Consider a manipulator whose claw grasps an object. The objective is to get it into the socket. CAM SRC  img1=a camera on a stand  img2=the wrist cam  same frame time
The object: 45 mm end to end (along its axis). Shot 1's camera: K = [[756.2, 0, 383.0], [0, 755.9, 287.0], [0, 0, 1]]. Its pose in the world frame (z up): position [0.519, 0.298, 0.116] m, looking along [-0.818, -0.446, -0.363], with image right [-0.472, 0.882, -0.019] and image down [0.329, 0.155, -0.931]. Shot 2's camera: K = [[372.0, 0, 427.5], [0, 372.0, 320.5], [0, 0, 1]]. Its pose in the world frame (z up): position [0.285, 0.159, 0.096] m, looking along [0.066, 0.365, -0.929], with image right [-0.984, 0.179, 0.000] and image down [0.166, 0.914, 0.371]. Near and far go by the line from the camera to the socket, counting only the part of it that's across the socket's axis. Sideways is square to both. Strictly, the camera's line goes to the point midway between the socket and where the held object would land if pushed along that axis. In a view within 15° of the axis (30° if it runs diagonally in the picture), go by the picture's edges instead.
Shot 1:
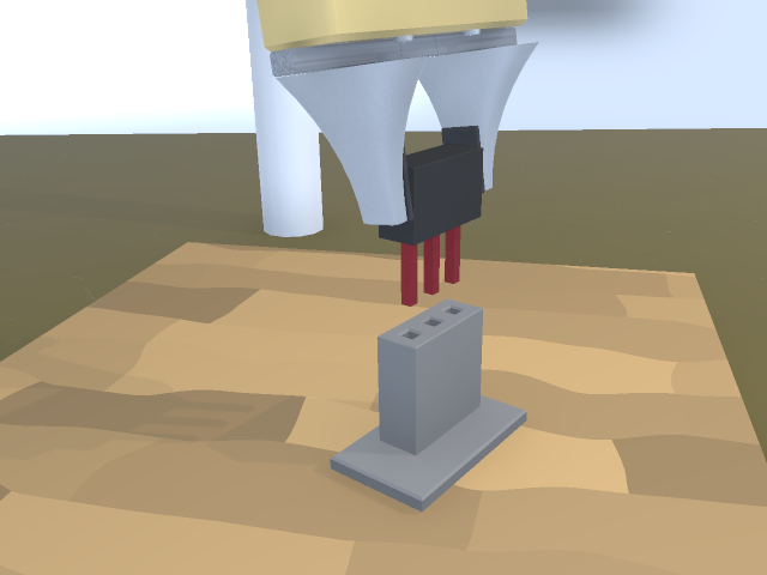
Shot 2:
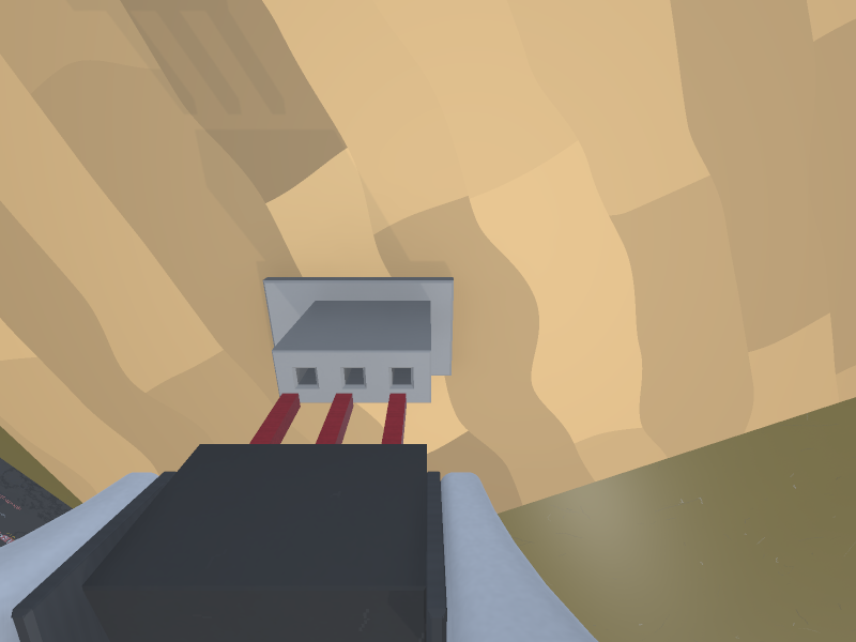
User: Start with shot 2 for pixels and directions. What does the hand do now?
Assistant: It's lined up and straight, so guide it straight in.
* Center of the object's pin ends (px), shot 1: (431, 292)
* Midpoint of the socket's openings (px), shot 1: (432, 321)
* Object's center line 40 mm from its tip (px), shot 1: (432, 170)
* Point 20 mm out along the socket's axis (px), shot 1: (432, 263)
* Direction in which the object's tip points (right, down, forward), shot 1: [0.02, 0.93, 0.37]
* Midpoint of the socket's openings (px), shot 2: (353, 378)
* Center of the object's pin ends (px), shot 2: (344, 399)
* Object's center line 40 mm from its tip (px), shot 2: (278, 582)
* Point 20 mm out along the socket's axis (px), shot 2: (334, 429)
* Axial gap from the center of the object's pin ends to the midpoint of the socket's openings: 10 mm
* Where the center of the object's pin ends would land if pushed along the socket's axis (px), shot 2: (353, 376)
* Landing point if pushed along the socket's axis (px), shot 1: (431, 320)
